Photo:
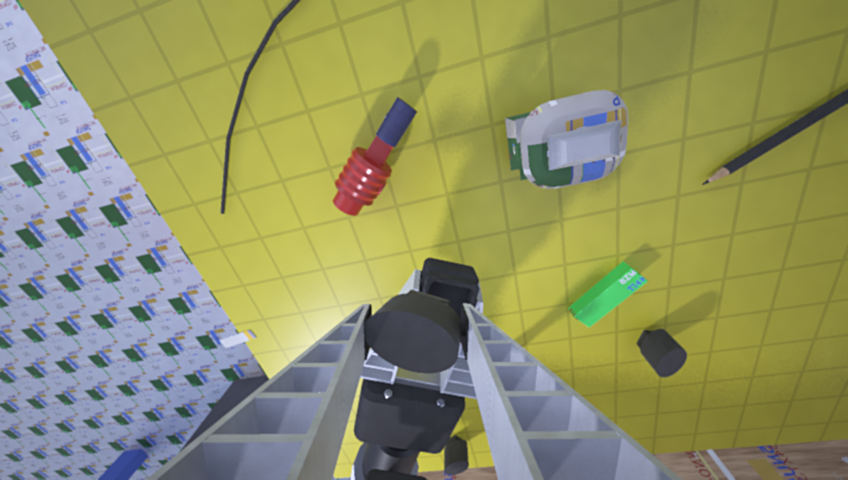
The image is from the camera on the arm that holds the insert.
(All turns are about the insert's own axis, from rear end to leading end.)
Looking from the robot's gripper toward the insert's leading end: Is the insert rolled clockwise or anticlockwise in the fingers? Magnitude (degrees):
13 deg clockwise
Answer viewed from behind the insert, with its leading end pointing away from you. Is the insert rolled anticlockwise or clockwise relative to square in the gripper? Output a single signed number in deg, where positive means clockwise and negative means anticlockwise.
+13
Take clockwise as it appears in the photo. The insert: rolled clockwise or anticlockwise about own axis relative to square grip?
clockwise
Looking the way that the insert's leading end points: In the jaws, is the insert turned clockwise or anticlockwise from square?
clockwise
